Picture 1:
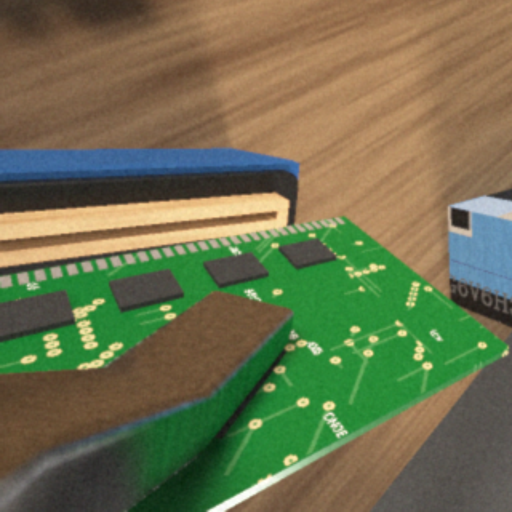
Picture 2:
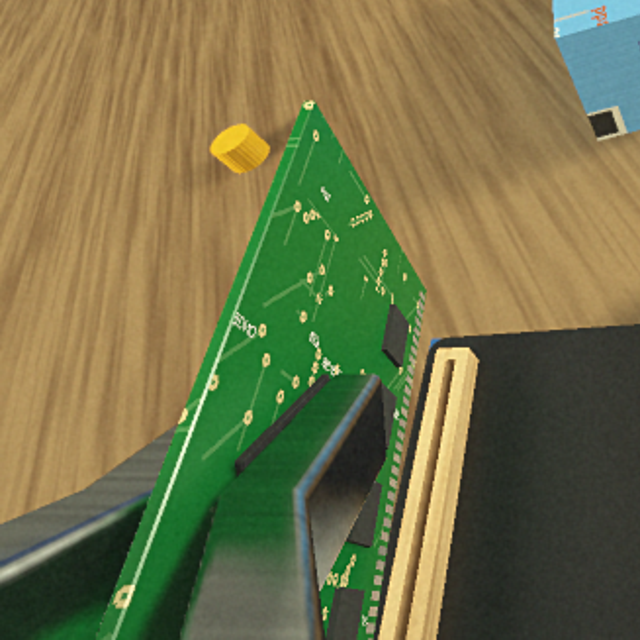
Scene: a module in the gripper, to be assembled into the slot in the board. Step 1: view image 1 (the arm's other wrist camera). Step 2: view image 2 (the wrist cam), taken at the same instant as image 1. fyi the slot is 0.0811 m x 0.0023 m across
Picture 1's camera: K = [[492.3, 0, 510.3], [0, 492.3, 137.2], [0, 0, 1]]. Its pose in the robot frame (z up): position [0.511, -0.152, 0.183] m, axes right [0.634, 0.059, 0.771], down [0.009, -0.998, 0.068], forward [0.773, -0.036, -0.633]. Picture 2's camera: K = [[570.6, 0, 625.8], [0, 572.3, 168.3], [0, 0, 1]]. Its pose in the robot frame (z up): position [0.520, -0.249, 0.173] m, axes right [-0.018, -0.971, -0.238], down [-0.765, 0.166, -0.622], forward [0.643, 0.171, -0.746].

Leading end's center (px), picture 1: (153, 252)
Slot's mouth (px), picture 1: (70, 238)
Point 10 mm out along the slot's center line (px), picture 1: (81, 255)
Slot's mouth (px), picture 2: (411, 574)
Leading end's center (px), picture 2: (390, 497)
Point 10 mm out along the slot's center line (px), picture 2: (387, 568)
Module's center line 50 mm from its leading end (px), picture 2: (244, 416)
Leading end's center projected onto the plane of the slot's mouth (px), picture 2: (421, 511)
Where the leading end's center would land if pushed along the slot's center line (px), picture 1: (133, 230)
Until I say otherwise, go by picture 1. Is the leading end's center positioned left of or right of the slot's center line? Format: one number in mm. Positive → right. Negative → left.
10
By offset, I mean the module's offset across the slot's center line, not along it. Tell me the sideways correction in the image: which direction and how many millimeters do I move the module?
Left, 10 mm
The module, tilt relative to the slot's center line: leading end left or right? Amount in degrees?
Right, 3°
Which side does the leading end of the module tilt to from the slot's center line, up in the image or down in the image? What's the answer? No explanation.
Up
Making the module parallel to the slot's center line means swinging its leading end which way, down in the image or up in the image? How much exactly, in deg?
Down, 6°
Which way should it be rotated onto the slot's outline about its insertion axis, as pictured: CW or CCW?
CW
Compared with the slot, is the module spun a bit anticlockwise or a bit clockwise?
anticlockwise
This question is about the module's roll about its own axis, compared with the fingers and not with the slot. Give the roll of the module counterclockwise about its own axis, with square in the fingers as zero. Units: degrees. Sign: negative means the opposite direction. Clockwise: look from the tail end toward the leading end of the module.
5
